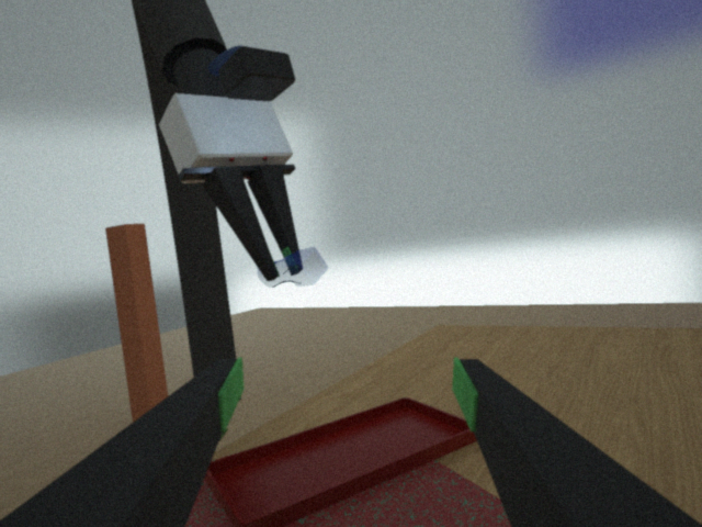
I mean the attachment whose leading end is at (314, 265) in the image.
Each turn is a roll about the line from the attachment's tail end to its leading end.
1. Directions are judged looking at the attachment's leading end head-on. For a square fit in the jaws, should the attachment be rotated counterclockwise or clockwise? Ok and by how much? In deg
clockwise, 28°
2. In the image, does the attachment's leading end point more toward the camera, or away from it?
toward
